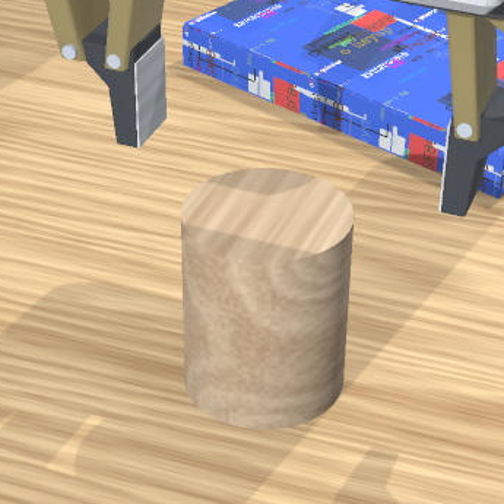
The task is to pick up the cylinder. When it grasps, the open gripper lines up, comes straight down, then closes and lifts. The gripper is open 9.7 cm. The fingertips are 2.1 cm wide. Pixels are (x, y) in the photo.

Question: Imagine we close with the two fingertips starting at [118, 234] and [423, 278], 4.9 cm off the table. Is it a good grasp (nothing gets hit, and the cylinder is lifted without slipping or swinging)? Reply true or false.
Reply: true
